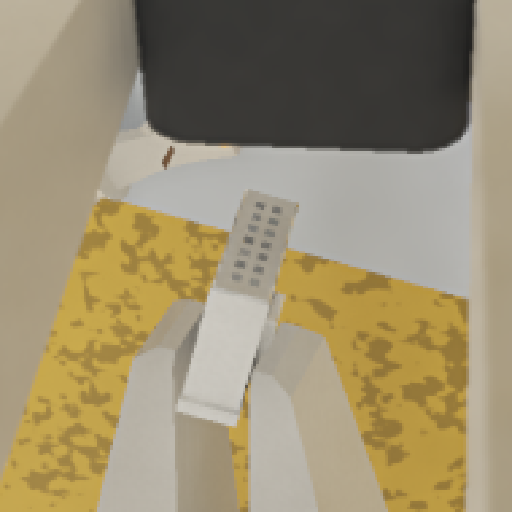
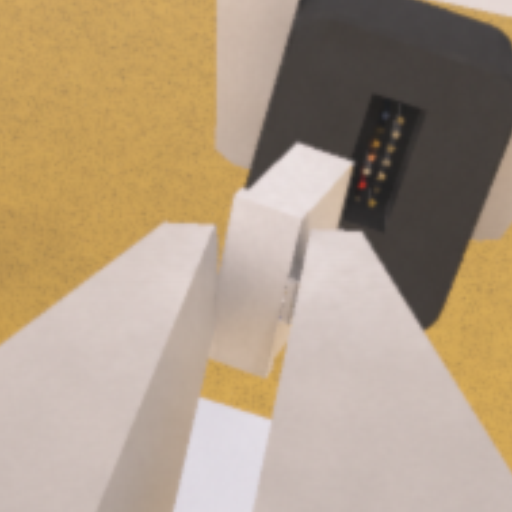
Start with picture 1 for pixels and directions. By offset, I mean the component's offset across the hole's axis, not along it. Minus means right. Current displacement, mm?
7.7 mm
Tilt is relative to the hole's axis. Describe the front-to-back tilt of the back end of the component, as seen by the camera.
Leaning away from the camera
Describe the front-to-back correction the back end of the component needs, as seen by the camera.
Leaning toward the camera
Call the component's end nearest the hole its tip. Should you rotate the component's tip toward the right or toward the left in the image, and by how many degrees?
Toward the left, 14°
